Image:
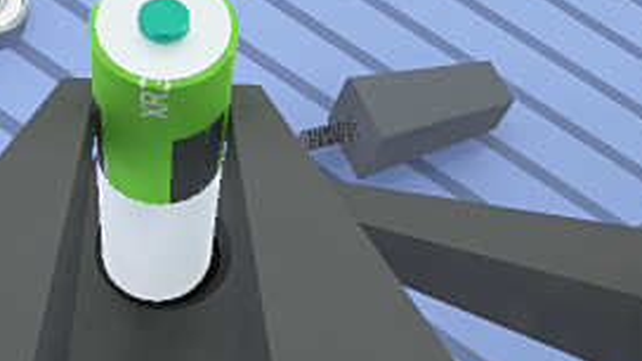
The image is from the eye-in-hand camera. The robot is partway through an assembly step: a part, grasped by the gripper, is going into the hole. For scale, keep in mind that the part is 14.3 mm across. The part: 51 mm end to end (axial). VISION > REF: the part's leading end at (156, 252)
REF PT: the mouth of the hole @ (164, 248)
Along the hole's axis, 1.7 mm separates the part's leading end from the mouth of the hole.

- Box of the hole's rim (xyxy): [106, 199, 221, 300]
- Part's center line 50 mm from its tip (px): (163, 23)
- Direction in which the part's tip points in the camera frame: [-0.06, 0.48, 0.88]
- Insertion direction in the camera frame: [-0.09, 0.53, 0.84]
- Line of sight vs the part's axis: 26°
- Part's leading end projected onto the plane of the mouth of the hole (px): (156, 258)
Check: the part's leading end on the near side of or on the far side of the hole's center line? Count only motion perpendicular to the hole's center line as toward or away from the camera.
Near side
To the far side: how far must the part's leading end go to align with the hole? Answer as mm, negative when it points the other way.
1.6
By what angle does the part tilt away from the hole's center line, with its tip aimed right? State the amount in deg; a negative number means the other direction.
1
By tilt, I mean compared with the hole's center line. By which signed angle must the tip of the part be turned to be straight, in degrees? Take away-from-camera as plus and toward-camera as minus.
-3°
